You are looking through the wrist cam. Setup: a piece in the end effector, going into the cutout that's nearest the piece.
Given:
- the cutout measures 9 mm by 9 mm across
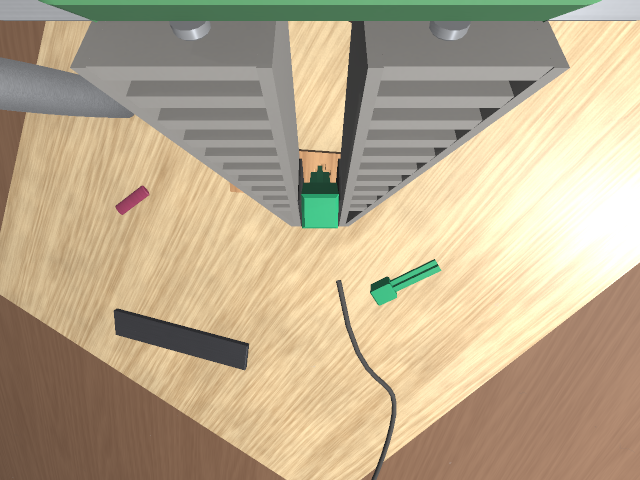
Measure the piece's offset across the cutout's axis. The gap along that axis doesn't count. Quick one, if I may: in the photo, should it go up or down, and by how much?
Down, 2.1 mm
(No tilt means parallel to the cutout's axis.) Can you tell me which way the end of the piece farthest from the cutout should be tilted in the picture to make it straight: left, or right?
Left
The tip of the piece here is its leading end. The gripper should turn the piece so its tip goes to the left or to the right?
So the tip goes to the right.
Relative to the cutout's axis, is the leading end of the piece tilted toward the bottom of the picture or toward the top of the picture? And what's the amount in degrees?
up, 8 deg
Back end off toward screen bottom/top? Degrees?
Toward screen bottom, 8°
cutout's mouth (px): (322, 172)
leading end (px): (320, 174)
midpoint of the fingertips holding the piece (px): (319, 207)
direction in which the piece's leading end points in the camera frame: [0.00, -0.46, 0.89]
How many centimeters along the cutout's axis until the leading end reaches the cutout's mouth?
Hard to tell when looking along the axis: about 1.90 to 3.70 cm. A look from the side would help.
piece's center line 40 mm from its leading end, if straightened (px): (300, 187)
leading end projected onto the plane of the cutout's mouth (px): (328, 168)
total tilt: 13 deg
